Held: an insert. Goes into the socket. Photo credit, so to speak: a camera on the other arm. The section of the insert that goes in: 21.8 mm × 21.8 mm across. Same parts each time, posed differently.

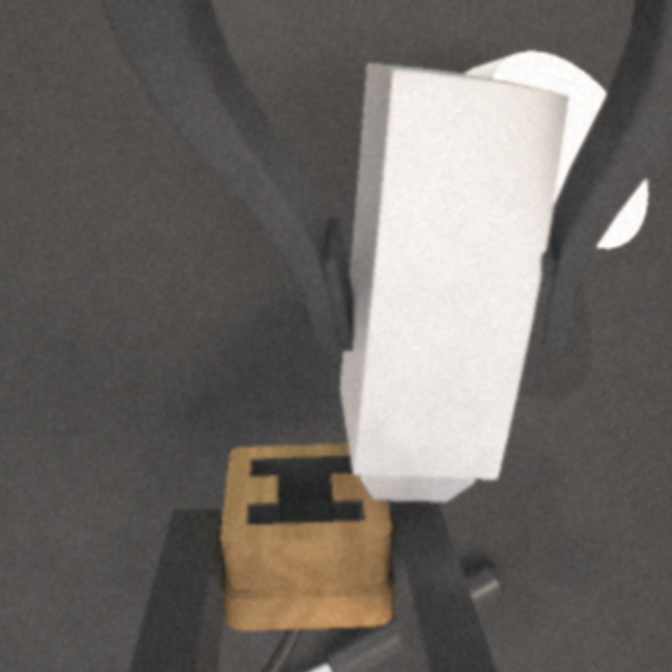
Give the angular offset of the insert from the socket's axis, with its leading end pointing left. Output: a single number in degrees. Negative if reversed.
4.7

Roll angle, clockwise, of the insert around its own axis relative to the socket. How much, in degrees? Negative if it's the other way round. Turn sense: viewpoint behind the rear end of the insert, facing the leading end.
-0.5

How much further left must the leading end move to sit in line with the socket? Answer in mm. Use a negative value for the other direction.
20.5

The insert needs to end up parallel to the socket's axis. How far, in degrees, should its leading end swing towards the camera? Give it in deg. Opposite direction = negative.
-1.7

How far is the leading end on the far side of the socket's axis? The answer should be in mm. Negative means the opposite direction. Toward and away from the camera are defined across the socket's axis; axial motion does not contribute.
2.2

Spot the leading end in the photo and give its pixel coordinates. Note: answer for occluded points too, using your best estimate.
x=405, y=479

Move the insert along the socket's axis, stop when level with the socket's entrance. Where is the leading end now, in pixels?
x=405, y=483

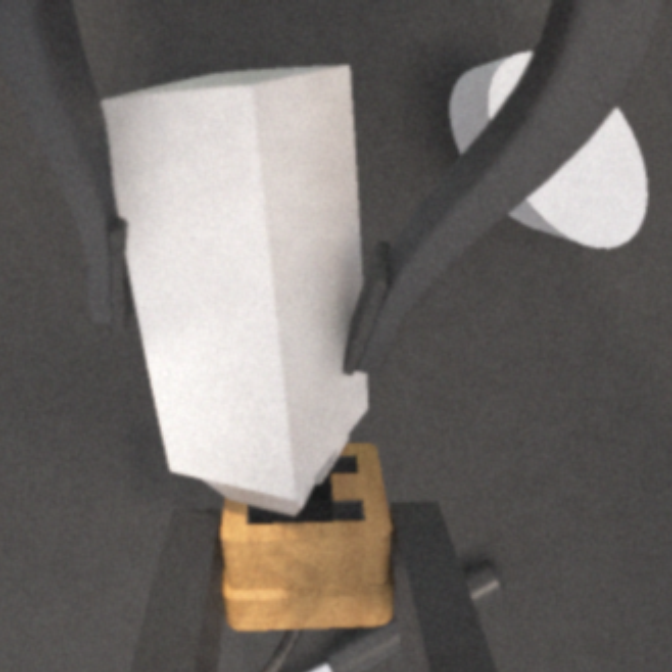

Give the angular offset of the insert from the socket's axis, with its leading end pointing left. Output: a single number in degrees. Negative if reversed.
-2.9

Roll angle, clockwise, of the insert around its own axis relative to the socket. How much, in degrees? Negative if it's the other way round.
27.2

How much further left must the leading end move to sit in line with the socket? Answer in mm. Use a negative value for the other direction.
-5.2

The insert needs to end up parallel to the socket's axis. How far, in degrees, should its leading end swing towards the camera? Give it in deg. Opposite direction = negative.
-0.1

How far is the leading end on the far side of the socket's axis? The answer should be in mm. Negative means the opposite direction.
-0.1

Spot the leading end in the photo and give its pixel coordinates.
x=279, y=486

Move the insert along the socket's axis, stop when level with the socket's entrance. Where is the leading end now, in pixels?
x=279, y=489

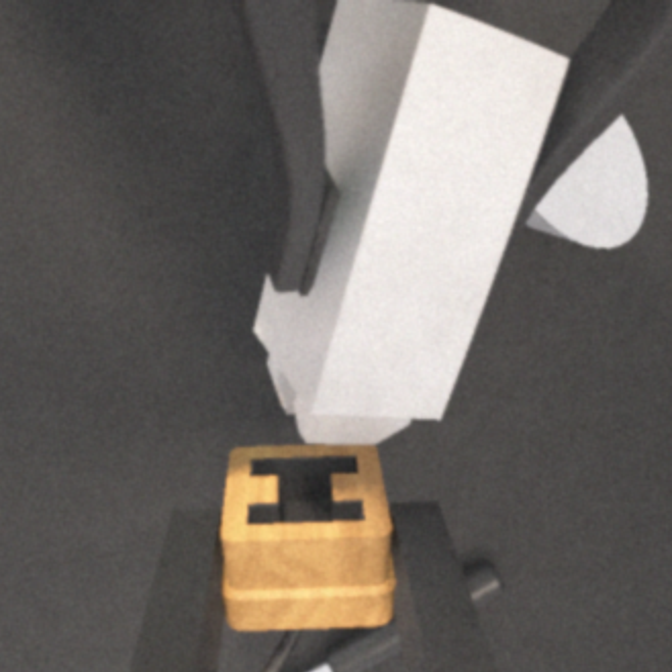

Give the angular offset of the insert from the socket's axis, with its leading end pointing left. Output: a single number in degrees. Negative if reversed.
15.6

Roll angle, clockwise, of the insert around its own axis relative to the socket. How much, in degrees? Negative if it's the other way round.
-19.3

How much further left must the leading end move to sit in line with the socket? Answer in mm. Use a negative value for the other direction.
4.8

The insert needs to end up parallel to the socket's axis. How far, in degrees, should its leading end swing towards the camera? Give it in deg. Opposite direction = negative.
-1.9

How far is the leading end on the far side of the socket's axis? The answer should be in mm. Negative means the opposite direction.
4.4

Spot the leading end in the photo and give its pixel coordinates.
x=327, y=423

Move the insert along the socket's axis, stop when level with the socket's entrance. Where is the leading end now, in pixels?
x=327, y=474

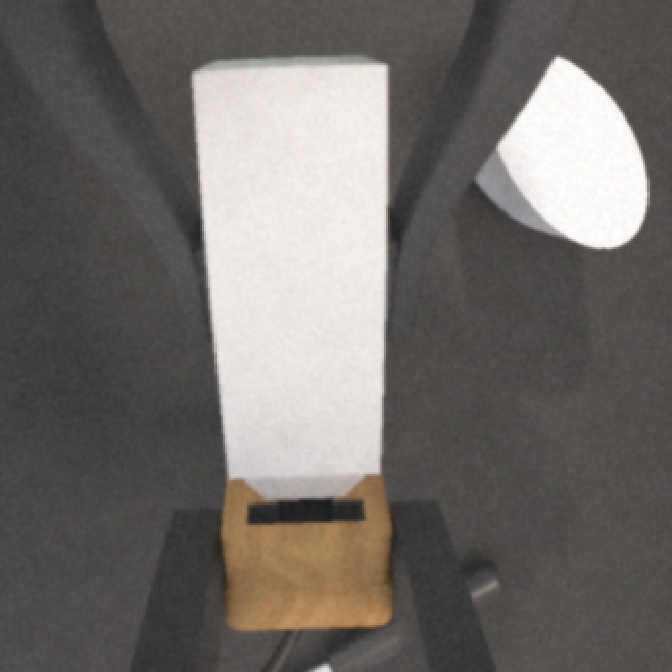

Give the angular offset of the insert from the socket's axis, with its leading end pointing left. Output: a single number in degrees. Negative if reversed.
0.0

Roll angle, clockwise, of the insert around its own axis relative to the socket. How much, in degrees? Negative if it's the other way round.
0.0

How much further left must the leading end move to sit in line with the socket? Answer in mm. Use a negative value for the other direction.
0.0

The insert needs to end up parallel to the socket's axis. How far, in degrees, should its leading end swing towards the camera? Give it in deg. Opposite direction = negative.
0.0

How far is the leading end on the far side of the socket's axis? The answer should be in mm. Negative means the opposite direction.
0.0

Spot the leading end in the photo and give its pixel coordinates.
x=304, y=476

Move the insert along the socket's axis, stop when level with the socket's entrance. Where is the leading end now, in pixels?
x=304, y=487
